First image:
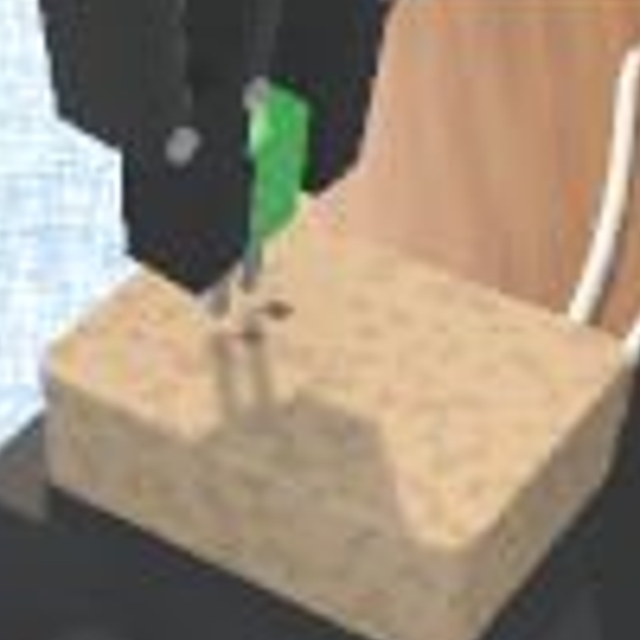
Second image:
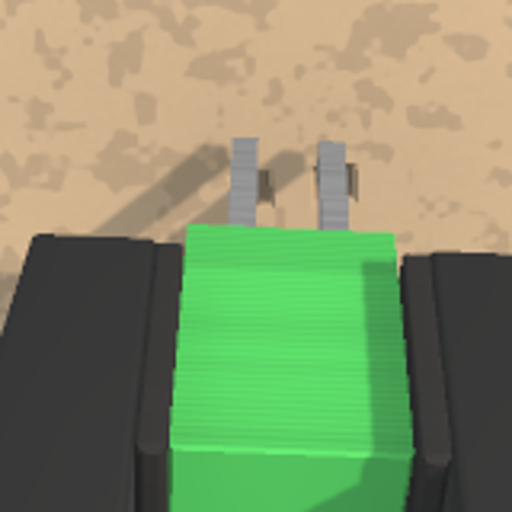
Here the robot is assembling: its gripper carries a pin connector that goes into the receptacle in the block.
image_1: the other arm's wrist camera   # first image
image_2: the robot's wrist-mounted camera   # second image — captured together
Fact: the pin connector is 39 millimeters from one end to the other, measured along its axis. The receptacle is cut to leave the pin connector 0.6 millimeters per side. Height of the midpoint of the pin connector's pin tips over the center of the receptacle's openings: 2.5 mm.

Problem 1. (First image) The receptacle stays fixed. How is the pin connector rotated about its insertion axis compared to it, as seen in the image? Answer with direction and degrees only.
clockwise 4.9 degrees
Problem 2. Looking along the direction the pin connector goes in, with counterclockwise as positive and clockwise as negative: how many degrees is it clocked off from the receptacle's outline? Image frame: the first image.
-4.9°
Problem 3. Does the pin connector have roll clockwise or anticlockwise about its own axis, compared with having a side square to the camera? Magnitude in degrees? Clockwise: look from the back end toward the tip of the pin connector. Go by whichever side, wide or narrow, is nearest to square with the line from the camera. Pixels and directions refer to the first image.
Hard to tell from this view: probably between 64.0° clockwise and 26.0° clockwise. I'd look again from closer, or from another side.
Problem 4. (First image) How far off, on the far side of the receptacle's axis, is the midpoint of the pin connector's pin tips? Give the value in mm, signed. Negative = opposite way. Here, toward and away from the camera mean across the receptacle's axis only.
2.7
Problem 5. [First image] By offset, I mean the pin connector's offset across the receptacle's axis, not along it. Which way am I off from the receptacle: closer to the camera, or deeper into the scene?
Deeper into the scene.
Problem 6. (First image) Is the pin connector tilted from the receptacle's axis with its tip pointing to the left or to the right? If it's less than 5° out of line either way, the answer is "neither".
neither
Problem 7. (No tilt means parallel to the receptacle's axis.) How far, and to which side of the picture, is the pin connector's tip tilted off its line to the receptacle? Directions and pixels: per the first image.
3.1° to the left
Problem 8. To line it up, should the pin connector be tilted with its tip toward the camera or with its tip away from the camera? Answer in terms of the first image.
Tilt it 7.9° with its tip toward the camera.
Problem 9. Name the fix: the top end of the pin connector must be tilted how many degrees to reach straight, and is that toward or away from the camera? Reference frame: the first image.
7.9 degrees away from the camera
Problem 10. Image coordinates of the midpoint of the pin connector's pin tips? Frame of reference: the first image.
x=233, y=299
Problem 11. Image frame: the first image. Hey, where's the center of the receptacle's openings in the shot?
x=265, y=322
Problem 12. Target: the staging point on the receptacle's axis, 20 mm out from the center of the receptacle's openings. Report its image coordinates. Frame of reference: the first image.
x=269, y=222
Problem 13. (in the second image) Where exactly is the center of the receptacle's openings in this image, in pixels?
x=292, y=188
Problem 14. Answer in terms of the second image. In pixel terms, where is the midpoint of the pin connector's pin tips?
x=288, y=149
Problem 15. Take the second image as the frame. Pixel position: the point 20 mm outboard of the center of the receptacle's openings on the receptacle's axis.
x=313, y=319
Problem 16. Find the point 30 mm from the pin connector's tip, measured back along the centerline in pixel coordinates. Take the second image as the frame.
x=288, y=398
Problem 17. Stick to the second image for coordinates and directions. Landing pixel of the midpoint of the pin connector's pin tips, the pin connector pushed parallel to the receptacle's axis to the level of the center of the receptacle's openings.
x=285, y=135
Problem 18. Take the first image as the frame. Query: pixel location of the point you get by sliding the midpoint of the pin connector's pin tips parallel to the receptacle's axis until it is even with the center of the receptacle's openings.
x=233, y=311
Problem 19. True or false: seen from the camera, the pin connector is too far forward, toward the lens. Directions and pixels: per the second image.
True
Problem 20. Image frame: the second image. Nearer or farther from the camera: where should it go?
farther
